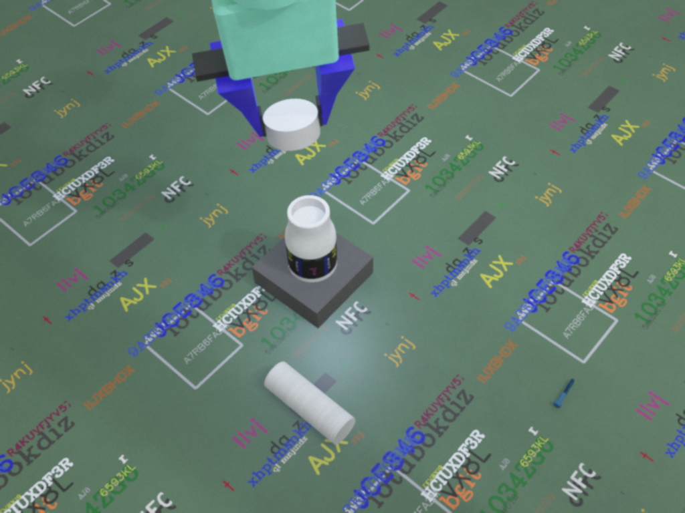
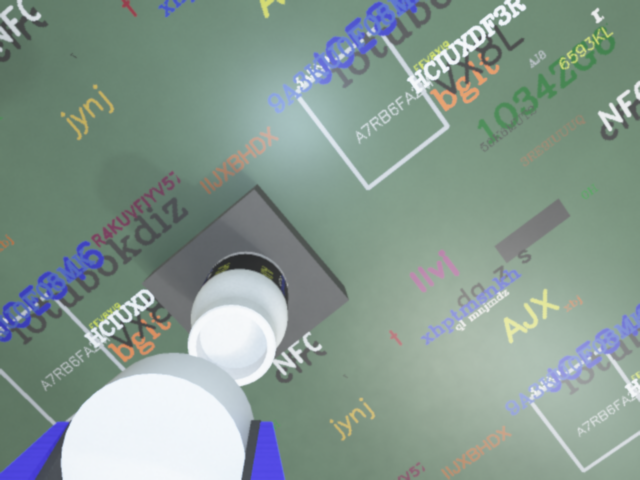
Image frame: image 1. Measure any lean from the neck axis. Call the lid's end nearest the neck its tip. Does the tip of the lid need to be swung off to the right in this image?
No.
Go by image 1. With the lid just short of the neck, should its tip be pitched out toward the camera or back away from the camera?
Back away from the camera
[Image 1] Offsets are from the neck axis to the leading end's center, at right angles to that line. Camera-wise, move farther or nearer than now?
Nearer
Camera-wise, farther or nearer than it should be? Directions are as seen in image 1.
Farther
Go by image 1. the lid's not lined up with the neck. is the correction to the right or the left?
to the right
